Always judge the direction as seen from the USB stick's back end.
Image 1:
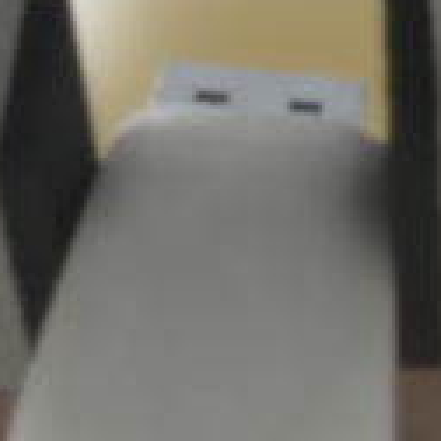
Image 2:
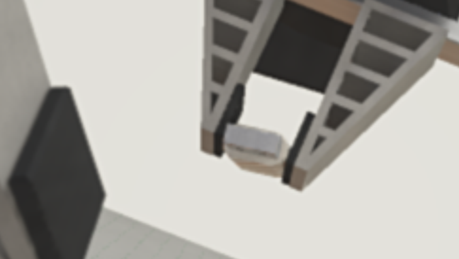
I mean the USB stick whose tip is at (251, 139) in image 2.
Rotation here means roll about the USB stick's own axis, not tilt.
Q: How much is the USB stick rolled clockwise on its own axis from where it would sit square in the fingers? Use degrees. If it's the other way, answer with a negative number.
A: 10
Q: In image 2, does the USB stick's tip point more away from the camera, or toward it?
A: Toward
